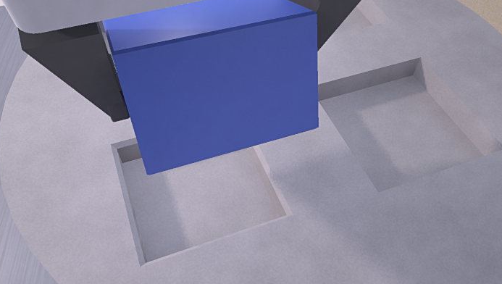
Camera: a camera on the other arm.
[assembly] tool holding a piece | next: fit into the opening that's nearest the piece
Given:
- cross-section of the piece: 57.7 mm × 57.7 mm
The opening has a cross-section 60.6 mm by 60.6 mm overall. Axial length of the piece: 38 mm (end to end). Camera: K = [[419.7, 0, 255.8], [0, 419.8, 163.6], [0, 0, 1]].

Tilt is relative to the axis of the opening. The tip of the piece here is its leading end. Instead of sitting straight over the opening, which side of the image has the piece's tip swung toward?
Right

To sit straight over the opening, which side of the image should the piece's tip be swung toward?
Left

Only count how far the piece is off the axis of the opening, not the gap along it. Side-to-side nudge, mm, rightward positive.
-9.5 mm

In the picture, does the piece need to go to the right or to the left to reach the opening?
It needs to go to the left.

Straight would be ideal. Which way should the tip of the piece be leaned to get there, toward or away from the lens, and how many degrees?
Away from the lens, 21.1°

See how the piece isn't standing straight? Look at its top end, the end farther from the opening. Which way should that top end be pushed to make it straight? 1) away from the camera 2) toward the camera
2

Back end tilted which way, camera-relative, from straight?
Away from the camera.
